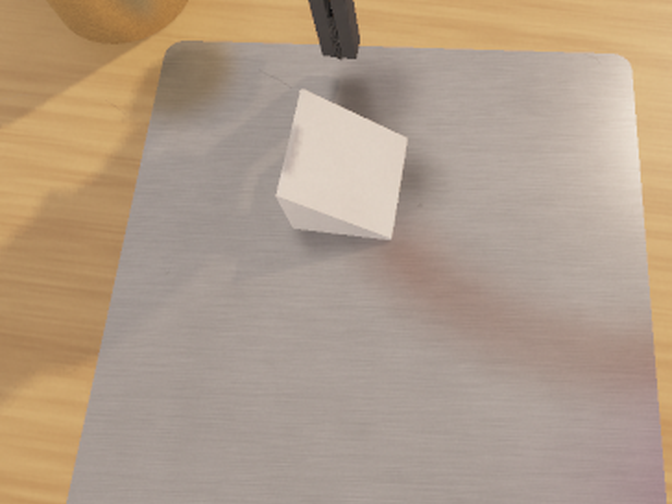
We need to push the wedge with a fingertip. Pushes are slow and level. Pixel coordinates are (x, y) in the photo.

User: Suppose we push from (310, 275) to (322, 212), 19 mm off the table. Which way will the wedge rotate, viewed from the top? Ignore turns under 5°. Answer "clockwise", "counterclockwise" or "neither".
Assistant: neither
